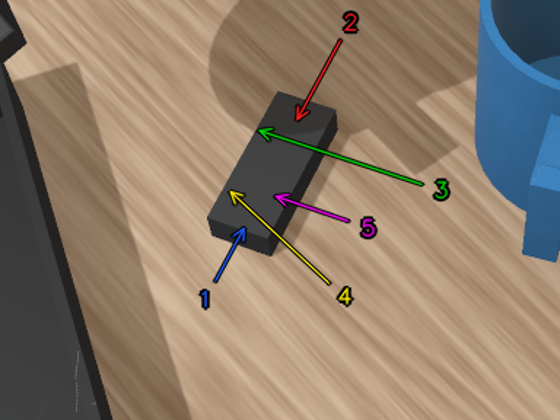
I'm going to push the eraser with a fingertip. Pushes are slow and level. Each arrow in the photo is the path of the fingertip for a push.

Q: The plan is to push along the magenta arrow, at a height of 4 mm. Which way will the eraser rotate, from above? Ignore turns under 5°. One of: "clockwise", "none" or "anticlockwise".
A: clockwise

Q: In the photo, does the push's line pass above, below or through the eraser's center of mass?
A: Below it

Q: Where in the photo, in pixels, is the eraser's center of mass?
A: [274, 172]

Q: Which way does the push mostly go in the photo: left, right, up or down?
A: left

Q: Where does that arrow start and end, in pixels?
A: From [348, 221] to [276, 196]
